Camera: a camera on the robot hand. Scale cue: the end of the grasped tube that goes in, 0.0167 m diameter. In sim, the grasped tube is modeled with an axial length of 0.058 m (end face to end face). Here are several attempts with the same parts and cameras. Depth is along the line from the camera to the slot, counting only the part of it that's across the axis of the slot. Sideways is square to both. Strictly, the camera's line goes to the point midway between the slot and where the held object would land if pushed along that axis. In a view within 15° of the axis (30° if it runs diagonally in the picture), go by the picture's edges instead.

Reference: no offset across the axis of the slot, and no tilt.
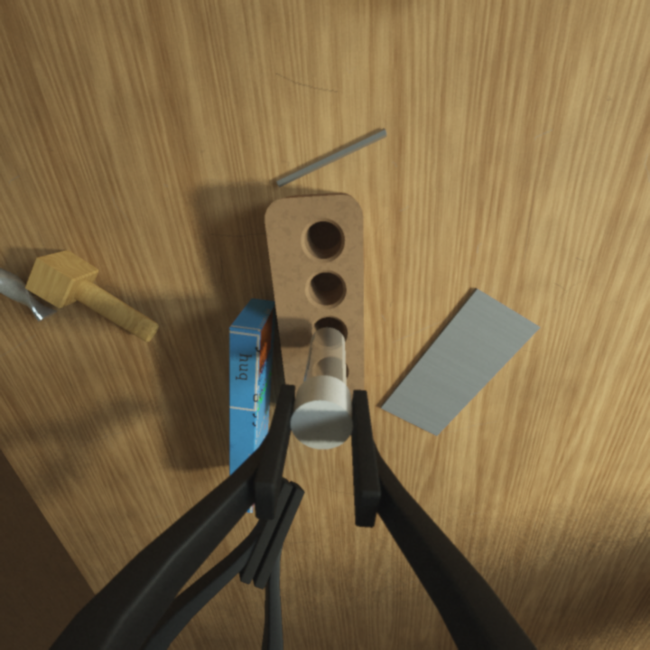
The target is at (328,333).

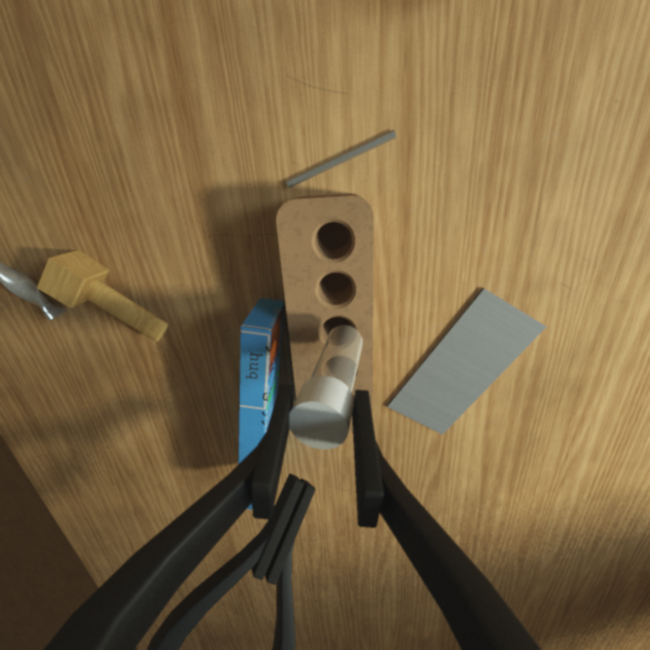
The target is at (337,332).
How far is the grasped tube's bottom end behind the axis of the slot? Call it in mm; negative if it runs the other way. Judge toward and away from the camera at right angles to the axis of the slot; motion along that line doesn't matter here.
-2.2
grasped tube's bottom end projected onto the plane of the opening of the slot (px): (345,328)

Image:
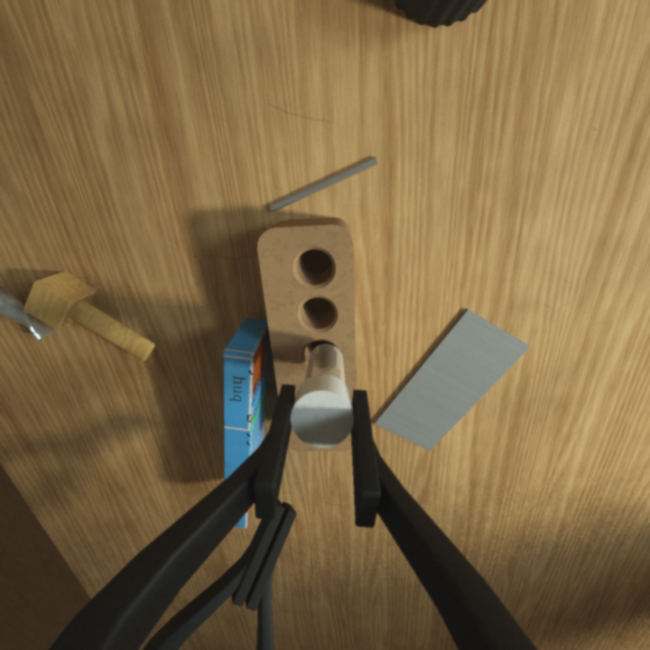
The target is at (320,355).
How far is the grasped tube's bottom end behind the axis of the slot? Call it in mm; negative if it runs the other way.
-3.2
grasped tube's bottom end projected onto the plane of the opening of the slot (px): (326,351)

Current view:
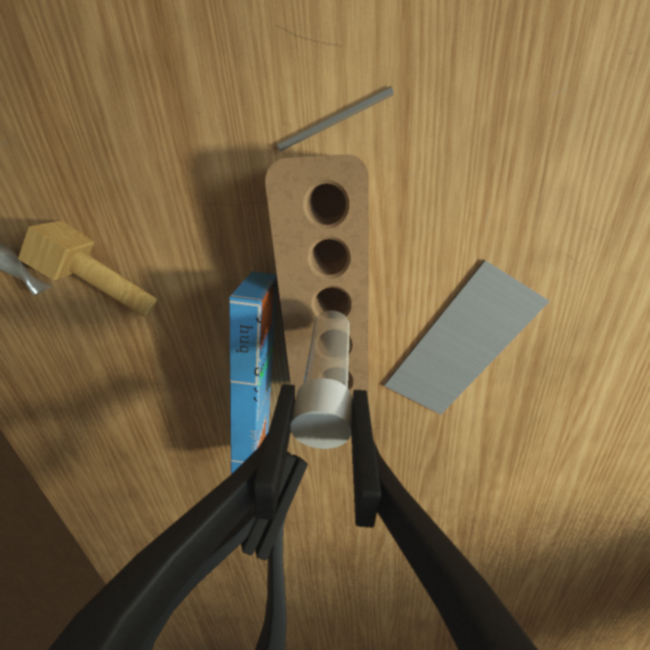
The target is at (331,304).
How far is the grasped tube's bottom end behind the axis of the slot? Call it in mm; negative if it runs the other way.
4.9
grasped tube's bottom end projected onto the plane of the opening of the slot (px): (332,313)

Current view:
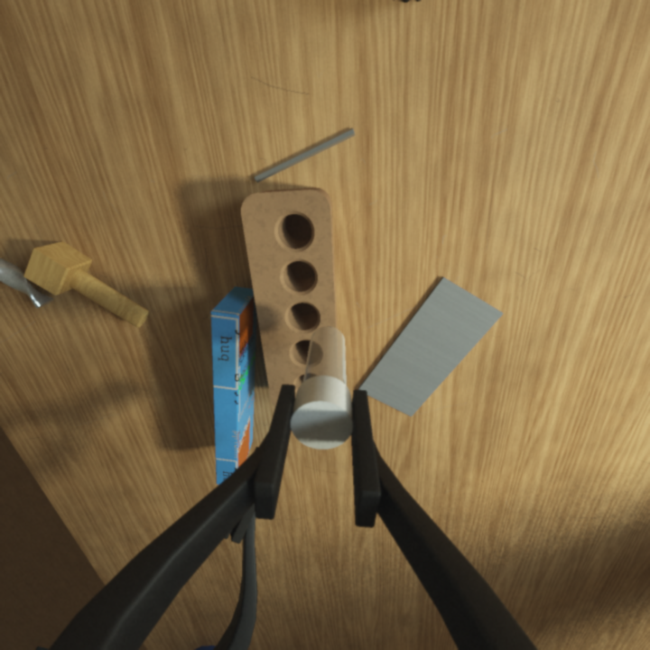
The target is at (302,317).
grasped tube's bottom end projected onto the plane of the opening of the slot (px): (329,319)

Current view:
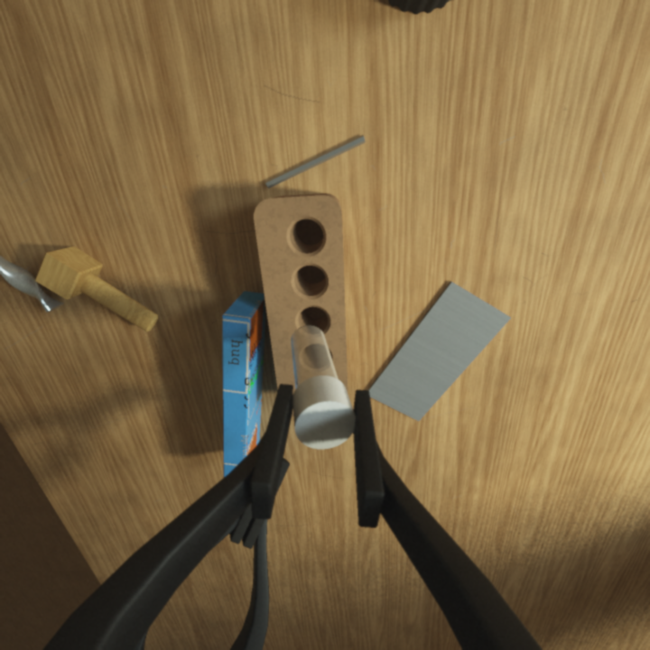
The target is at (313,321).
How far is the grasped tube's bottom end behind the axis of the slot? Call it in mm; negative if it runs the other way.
-2.0
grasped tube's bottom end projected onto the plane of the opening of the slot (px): (311,318)

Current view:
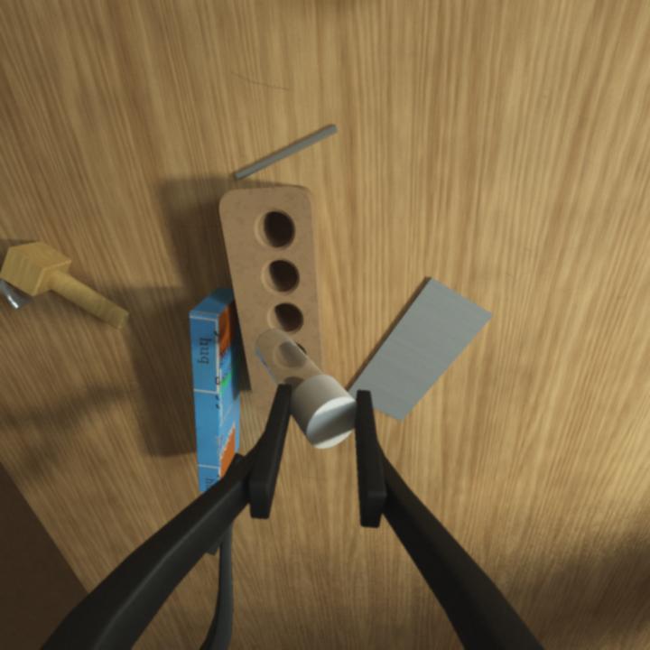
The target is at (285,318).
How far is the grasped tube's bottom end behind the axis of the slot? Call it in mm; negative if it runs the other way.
2.2
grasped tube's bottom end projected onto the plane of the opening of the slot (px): (281,321)

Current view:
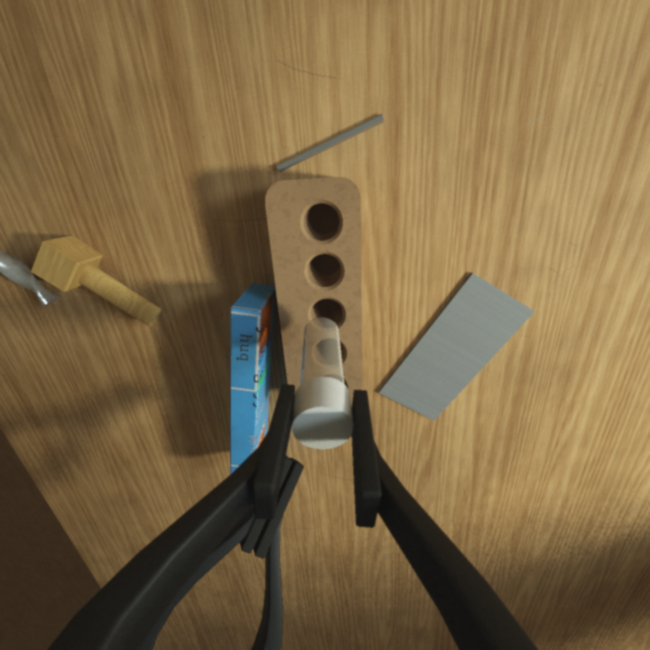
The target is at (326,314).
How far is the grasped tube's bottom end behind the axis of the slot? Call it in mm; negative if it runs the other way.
1.4
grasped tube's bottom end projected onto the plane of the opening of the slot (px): (322,316)
